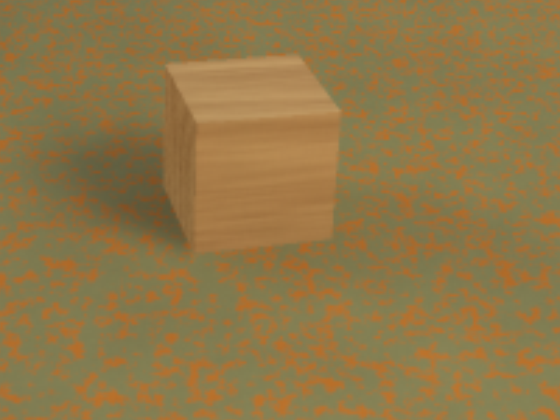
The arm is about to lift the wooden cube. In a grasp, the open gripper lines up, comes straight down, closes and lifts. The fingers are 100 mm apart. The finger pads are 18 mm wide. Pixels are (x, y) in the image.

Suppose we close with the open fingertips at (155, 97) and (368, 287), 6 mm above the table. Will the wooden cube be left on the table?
No.
